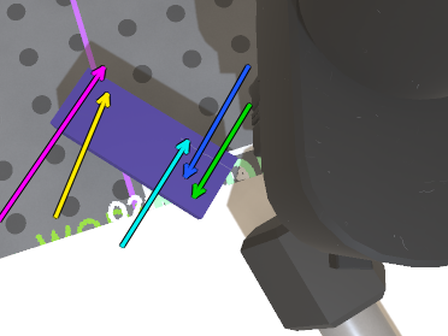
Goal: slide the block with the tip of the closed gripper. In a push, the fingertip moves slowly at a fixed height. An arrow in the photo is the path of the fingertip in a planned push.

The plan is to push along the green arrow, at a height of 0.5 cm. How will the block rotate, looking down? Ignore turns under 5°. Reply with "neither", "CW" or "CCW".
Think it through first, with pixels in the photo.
The push goes from (249, 105) to (194, 196).
In the photo, it goes mostly down.
The center of mass is at (144, 145).
The push's line passes right of the center of mass.
Pushing down, right of the center of mass, turns it clockwise.
Answer: CW
